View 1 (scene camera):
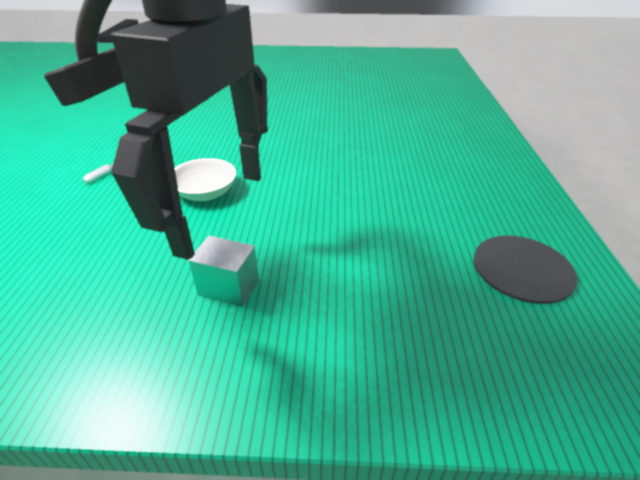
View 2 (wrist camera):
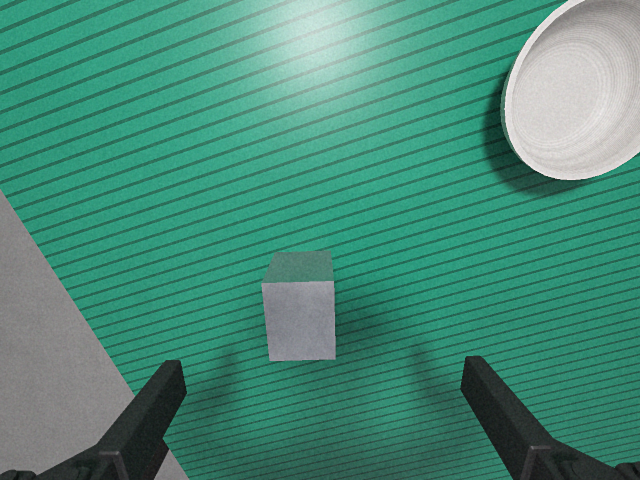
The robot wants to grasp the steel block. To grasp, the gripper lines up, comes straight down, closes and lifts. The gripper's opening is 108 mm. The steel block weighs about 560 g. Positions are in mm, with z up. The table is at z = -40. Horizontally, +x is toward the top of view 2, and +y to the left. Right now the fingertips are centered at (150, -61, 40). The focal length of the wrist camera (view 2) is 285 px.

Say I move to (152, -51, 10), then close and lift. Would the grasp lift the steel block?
No
